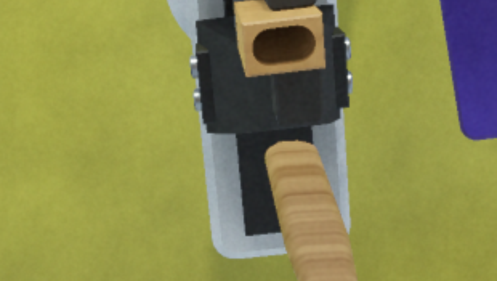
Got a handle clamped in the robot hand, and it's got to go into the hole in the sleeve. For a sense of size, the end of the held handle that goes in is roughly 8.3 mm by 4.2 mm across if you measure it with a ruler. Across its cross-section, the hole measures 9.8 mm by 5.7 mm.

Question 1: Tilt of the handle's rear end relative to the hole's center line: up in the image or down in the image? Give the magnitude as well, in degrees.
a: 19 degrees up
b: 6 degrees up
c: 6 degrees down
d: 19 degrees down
c
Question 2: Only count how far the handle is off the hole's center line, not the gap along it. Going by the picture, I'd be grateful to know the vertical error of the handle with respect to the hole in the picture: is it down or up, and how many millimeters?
Down, 15.5 mm
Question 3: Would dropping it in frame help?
No
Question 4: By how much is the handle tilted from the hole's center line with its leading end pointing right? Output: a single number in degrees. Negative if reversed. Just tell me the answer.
-1
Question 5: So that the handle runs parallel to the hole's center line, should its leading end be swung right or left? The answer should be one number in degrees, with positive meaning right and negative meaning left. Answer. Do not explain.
1
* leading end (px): [289, 149]
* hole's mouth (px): [283, 45]
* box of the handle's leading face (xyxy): [273, 140, 305, 157]
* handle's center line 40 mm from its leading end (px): [317, 243]
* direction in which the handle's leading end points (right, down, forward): [0.02, -0.45, 0.89]
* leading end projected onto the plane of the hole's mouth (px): [288, 145]
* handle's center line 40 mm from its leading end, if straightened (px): [312, 213]
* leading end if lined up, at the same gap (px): [284, 47]
